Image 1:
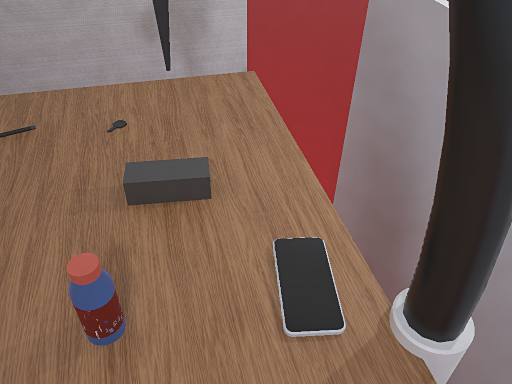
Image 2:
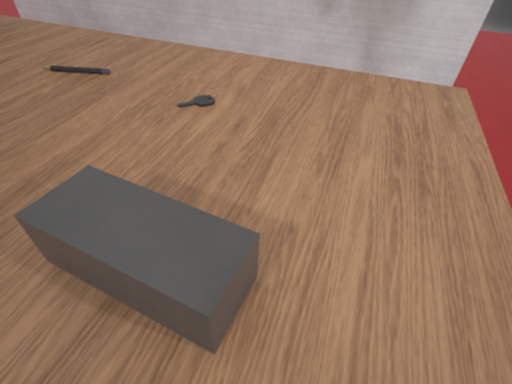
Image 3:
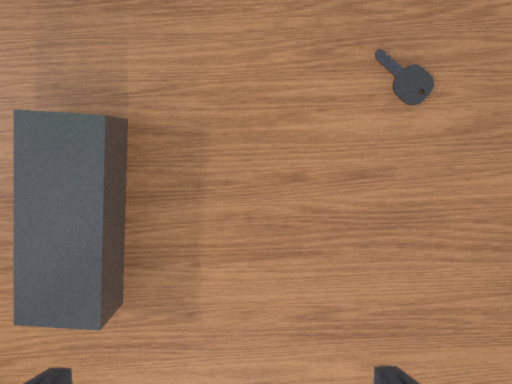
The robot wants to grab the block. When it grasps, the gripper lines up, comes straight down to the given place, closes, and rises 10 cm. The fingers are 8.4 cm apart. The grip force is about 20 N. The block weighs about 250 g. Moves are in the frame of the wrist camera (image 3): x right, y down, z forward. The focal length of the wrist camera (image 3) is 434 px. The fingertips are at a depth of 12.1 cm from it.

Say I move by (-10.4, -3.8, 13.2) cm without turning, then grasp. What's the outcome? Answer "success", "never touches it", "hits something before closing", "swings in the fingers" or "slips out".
success
